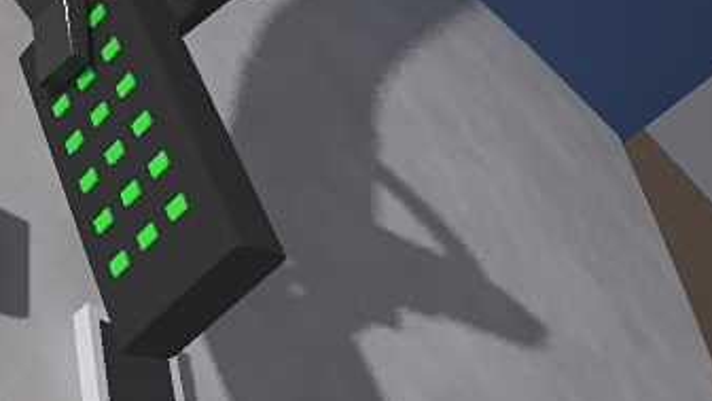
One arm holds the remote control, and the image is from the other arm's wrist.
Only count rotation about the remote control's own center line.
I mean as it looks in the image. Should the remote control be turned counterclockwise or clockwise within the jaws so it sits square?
counterclockwise
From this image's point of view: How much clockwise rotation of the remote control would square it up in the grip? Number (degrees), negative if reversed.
-8.2
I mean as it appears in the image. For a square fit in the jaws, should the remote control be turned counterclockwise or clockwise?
counterclockwise
